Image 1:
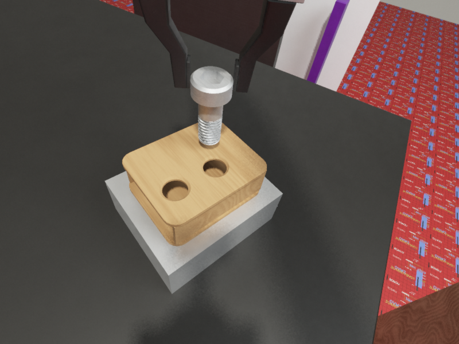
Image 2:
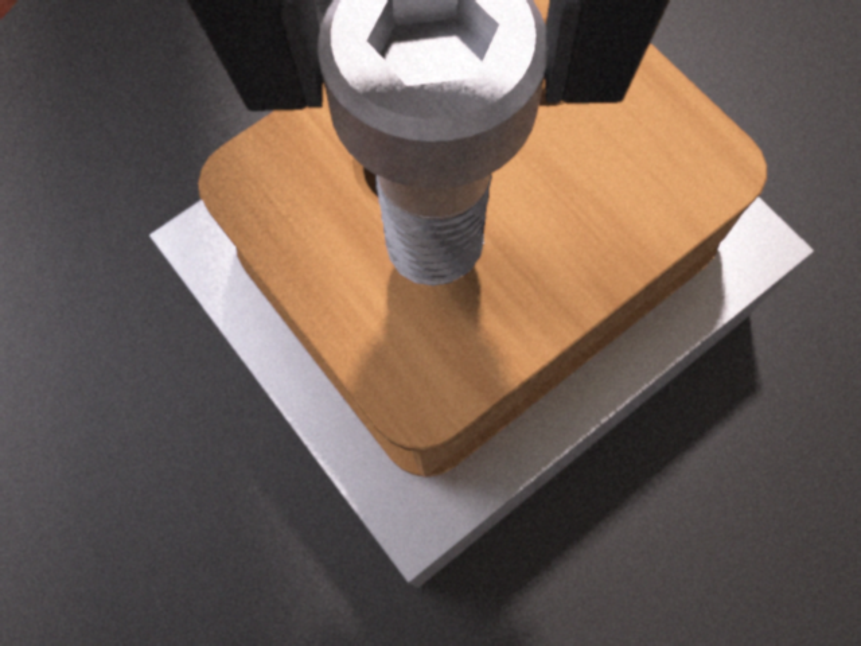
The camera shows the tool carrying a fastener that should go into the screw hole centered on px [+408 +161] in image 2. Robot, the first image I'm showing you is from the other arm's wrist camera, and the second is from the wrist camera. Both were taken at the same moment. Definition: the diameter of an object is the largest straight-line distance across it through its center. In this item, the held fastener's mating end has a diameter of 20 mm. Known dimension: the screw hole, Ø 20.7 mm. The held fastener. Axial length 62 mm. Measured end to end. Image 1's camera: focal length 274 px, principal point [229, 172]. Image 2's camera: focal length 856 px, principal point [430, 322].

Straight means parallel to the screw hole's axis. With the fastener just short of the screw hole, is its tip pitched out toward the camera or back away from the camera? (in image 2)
Out toward the camera
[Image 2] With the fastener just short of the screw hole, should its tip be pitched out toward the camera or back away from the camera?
Back away from the camera
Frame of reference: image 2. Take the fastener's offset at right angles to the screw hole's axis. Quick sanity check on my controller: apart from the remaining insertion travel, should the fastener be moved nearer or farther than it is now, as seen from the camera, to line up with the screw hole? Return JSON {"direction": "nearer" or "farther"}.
{"direction": "farther"}
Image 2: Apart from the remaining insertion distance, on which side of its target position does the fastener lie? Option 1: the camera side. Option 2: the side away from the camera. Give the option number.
1
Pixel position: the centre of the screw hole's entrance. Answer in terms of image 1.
[214, 166]
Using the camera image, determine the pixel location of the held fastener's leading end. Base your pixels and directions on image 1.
[209, 137]
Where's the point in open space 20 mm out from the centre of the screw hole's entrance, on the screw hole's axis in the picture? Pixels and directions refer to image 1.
[216, 150]
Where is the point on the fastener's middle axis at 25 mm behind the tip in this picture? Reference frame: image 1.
[210, 116]
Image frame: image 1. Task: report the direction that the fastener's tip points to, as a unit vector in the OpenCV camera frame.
[-0.09, 0.59, 0.80]
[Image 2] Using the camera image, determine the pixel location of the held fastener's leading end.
[434, 242]
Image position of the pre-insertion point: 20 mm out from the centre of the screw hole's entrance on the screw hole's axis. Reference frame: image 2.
[403, 111]
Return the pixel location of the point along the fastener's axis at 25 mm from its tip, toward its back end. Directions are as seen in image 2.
[433, 177]
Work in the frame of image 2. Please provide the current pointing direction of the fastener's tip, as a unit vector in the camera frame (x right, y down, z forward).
[0.01, 0.36, 0.93]
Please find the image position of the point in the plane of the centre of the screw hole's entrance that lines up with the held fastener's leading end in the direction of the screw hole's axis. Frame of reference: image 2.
[435, 262]
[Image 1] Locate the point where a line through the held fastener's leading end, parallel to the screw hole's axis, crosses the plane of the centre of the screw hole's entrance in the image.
[208, 145]
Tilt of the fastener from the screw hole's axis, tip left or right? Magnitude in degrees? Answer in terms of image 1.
1° right
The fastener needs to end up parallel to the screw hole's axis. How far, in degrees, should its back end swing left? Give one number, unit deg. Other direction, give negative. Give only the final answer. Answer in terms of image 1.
-1
